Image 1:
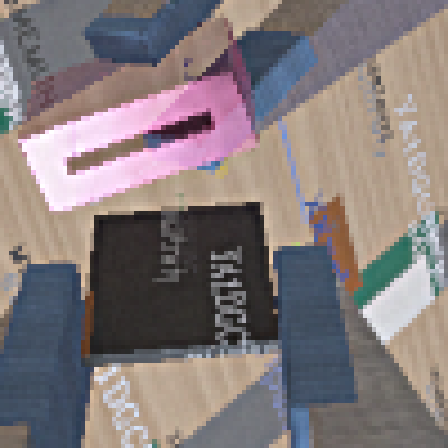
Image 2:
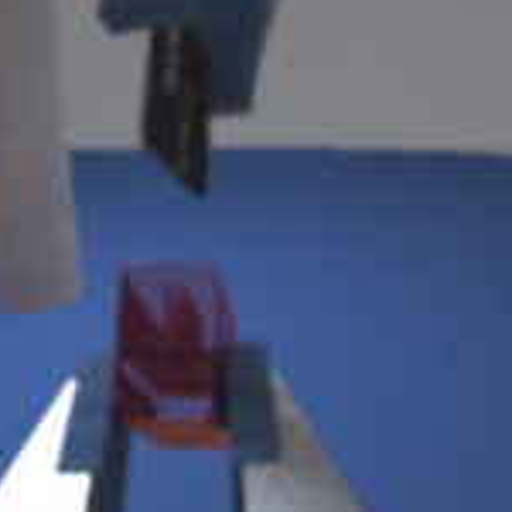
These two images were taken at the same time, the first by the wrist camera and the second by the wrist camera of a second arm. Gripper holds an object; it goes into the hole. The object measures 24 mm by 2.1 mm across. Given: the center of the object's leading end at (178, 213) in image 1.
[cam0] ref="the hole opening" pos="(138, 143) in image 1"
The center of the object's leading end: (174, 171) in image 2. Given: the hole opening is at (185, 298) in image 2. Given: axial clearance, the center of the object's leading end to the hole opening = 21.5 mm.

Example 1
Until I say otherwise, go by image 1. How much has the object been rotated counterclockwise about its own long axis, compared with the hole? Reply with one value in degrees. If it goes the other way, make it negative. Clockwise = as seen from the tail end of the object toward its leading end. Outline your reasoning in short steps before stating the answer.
Across its leading end, its midline runs from (95, 220) to (261, 206)
Matched to the hole, that would run from (101, 237) to (257, 188)
So it's rolled about 15° clockwise
Answer: -15
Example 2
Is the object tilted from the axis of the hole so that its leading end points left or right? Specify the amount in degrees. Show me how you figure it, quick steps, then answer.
Leading end at (178, 213)
30 mm back along its center line: (180, 344)
If it were straight, that would be at (180, 344)
The difference has a component of 0.0 px left
At about 8.27 px/mm, that's 0.0 / 8.27 = 0.0 mm
Its tail end leans asin(0.0 / 30) = 0° that way
Answer: 0 degrees
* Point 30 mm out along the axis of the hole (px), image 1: (133, 246)
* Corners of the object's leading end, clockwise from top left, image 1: (94, 214), (261, 200), (261, 212), (96, 226)
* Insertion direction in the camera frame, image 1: [-0.11, -0.52, 0.85]
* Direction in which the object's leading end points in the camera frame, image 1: [-0.11, -0.52, 0.85]
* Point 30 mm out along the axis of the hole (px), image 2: (193, 145)
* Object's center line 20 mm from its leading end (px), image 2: (181, 76)
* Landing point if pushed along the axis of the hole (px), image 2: (168, 287)
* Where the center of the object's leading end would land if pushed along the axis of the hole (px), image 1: (177, 143)
